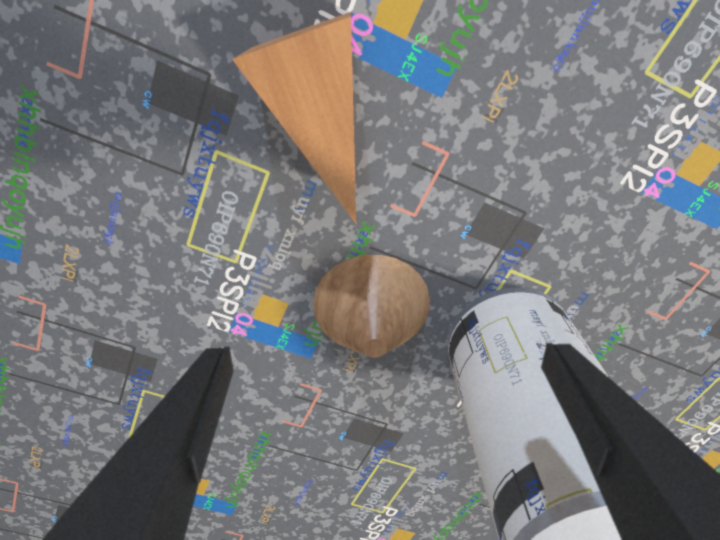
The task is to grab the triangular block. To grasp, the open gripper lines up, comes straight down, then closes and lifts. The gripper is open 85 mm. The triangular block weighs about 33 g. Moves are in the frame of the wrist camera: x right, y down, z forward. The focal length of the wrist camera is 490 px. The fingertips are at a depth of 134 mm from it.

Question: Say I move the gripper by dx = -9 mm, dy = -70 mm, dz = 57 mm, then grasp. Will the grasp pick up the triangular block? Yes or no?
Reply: Yes

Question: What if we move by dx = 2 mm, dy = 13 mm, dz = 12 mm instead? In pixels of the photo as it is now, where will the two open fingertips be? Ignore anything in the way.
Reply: (247, 396) and (533, 393)

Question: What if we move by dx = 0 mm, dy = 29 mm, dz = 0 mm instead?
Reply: (232, 465) and (543, 460)
